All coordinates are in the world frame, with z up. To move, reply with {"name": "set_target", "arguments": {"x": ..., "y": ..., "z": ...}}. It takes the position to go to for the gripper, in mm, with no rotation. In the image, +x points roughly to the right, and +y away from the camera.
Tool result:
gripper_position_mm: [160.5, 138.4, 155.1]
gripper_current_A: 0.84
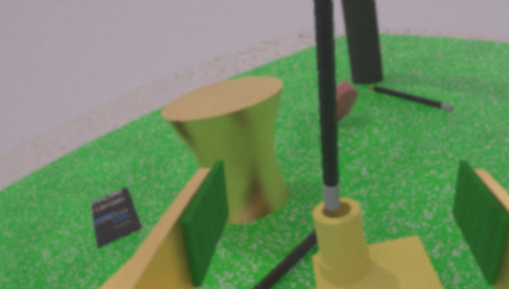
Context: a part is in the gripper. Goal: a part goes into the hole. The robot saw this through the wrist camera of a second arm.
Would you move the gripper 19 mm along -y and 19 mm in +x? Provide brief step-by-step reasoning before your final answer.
Now at [160.5, 138.4, 155.1]
Move by [19.0, -19.0, 0.0]
x: 160.5 + 19.0 = 179.5
y: 138.4 - 19.0 = 119.4
z: 155.1 + 0.0 = 155.1
Answer: {"name": "set_target", "arguments": {"x": 179.5, "y": 119.4, "z": 155.1}}
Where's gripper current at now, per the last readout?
0.84 A
